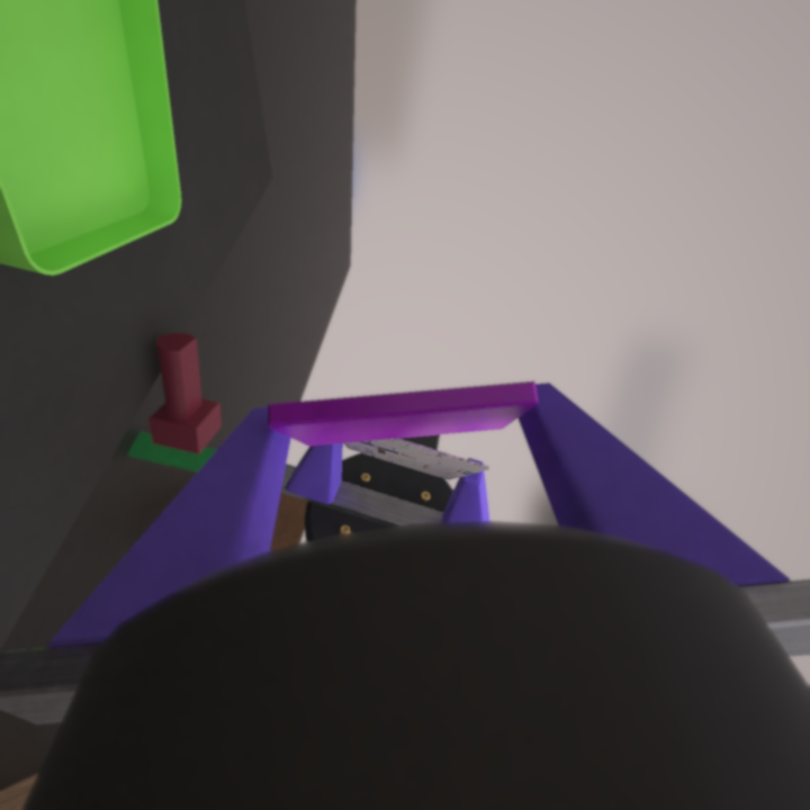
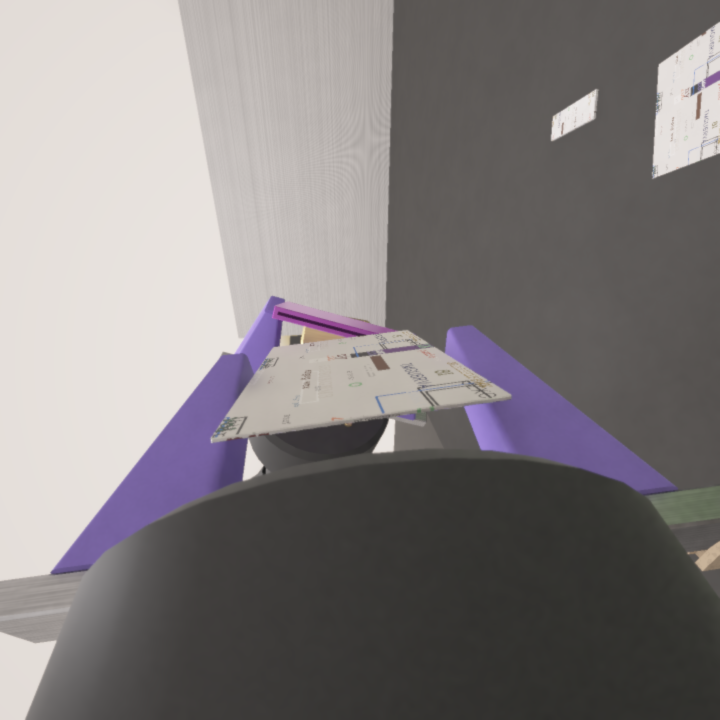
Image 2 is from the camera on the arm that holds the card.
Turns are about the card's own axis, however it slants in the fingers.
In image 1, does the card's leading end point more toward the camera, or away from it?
Toward
